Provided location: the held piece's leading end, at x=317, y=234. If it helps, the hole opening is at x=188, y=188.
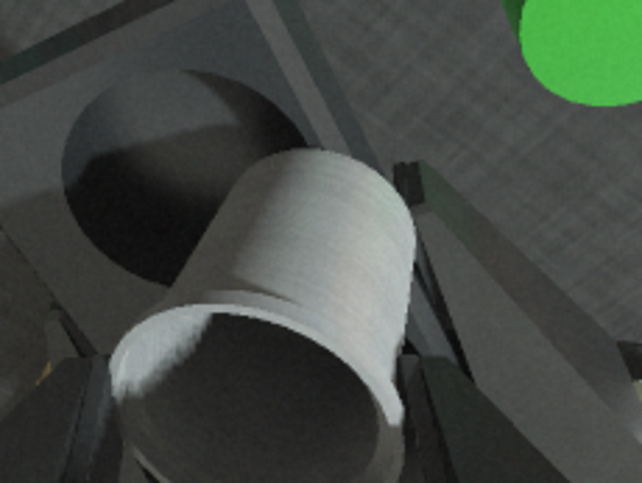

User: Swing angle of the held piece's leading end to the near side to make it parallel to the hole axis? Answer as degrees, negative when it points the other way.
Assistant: -1

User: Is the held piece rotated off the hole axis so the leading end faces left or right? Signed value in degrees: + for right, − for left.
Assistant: +10

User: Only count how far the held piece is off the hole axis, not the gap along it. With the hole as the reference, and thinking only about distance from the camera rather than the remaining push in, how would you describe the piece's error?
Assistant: Further from the camera than the target

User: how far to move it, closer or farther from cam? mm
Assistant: closer, 1.3 mm

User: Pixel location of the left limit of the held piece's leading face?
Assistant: x=225, y=208

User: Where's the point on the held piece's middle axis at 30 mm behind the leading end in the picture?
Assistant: x=254, y=408

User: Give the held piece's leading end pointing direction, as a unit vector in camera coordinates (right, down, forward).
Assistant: [0.27, -0.47, 0.84]

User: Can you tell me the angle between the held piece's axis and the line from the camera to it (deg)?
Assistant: 36 deg

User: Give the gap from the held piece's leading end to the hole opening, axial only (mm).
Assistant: 3.5 mm

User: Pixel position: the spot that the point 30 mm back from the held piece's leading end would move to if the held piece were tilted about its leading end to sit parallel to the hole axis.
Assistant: x=309, y=416

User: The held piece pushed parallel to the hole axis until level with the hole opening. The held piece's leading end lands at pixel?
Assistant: x=317, y=218
